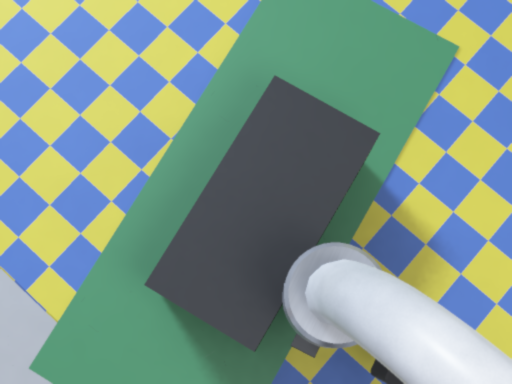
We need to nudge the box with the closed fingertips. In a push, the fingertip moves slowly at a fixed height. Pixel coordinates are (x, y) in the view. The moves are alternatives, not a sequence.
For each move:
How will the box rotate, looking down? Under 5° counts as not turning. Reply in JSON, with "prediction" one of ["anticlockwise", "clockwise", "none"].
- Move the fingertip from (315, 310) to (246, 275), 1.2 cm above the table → {"prediction": "clockwise"}
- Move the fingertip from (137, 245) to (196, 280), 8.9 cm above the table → {"prediction": "anticlockwise"}
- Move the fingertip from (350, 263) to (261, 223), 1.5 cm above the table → {"prediction": "none"}
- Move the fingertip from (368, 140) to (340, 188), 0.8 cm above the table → {"prediction": "clockwise"}
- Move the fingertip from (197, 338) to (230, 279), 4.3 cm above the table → {"prediction": "none"}
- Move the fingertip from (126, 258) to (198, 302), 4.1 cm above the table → {"prediction": "anticlockwise"}
